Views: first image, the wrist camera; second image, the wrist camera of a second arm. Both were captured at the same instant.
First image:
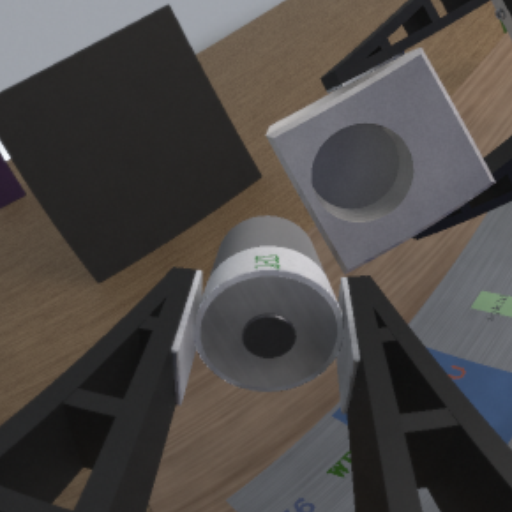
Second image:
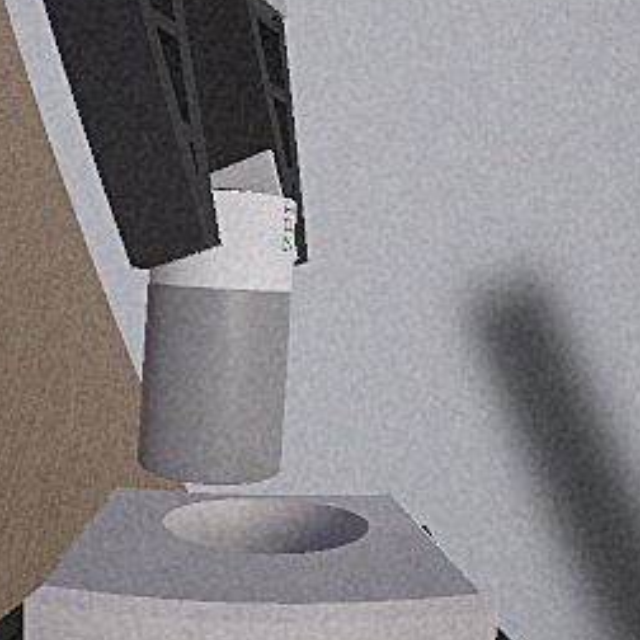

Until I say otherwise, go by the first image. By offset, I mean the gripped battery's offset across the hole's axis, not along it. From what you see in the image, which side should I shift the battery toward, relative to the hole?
The right

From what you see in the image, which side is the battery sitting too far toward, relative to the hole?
The left

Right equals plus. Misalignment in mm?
-25.6 mm

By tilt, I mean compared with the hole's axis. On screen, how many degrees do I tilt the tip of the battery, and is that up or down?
2.7°, up

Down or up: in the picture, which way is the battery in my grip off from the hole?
down

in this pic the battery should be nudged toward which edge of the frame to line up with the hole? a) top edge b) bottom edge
a

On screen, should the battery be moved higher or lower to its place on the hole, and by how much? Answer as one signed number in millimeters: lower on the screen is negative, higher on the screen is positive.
+23.8 mm

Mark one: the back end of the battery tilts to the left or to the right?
right

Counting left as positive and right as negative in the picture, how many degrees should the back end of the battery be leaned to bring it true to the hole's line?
2.3°

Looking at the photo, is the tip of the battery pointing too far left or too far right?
It's pointing too far left.
